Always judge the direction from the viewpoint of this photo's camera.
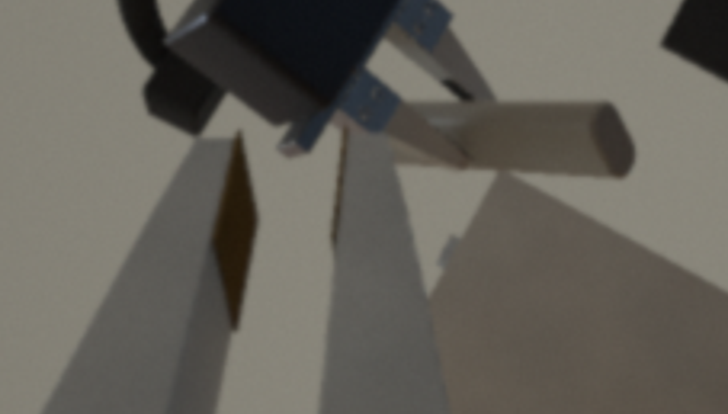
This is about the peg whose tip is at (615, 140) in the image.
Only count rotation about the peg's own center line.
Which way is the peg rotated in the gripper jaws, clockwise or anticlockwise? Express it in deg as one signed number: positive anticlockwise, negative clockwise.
-12

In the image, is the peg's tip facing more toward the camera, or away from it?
toward
